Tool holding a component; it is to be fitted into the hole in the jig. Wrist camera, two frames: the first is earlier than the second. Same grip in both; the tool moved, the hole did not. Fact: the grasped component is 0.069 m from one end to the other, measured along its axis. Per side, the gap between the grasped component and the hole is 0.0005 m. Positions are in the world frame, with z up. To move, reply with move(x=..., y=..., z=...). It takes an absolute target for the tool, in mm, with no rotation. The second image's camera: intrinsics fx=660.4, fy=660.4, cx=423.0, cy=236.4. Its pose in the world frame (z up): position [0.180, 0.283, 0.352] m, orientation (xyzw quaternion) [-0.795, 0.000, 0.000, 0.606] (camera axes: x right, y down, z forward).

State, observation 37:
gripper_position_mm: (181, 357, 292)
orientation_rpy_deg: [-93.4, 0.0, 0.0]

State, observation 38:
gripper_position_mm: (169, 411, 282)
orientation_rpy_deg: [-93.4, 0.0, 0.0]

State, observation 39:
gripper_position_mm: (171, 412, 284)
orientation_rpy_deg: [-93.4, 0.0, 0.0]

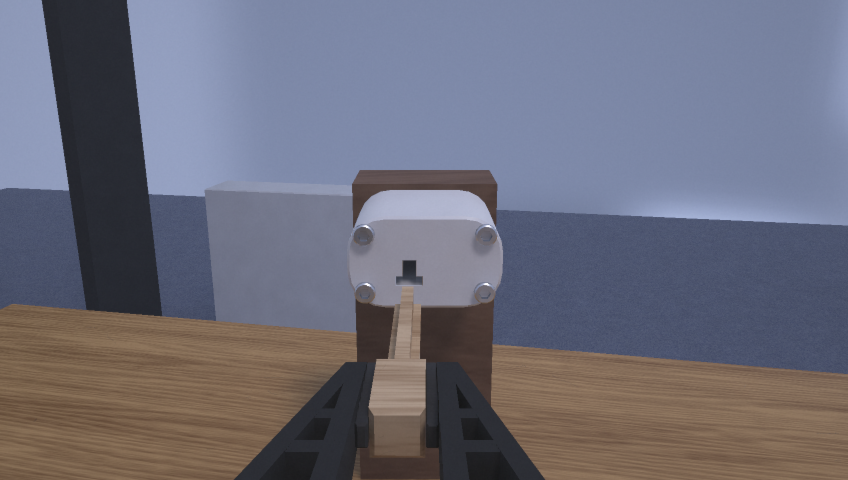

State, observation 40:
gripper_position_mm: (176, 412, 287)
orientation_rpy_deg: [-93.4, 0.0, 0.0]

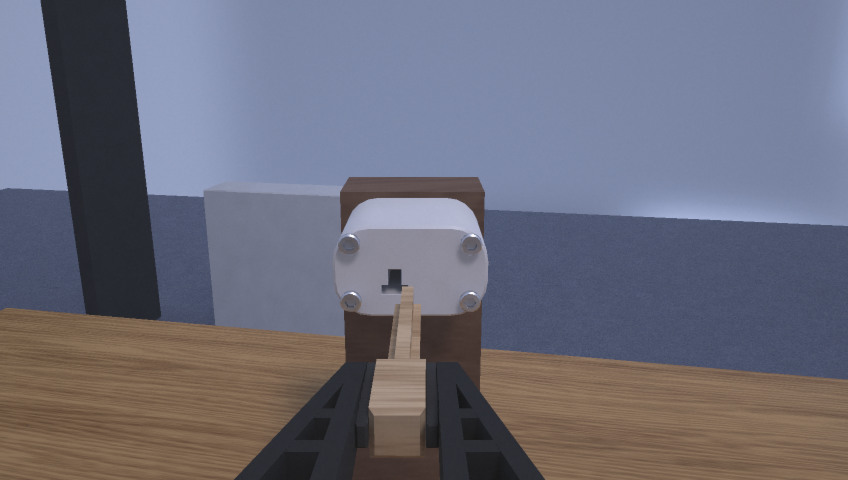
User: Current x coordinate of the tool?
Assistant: 176
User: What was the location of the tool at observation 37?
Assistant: (181, 357, 292)
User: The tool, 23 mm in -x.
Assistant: move(x=153, y=412, z=287)
